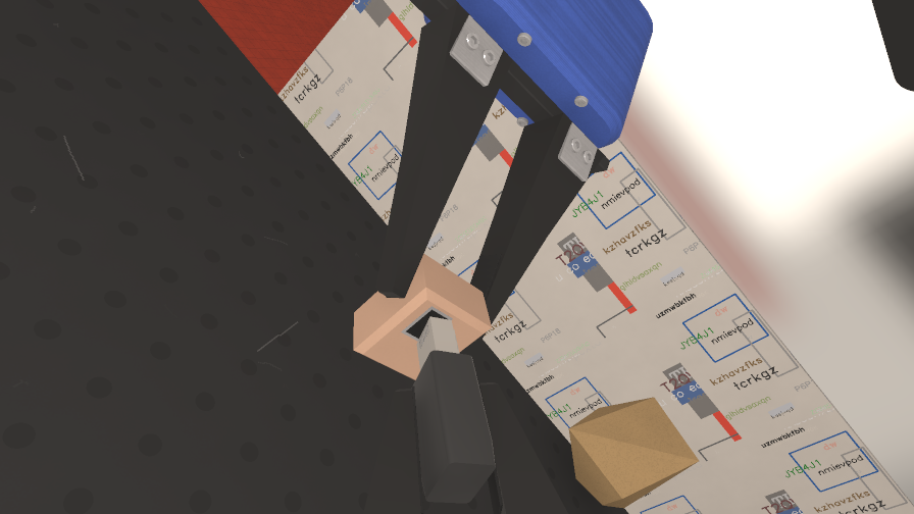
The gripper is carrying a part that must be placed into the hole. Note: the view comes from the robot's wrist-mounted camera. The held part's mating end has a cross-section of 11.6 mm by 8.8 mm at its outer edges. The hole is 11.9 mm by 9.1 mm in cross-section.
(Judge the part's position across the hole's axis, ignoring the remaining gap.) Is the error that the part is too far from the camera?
No

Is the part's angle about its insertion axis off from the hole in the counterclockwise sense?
Yes.

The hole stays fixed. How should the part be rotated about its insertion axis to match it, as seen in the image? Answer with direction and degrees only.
clockwise 23 degrees

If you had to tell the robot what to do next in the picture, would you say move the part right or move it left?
I'd say move it left.
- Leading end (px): [433, 331]
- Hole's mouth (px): [426, 325]
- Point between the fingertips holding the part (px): [445, 395]
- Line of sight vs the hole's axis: 47 degrees
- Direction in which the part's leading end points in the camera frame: [-0.14, -0.61, 0.78]
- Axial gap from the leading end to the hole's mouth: 6 mm
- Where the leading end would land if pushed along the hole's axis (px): [431, 316]
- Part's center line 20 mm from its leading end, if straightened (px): [441, 388]
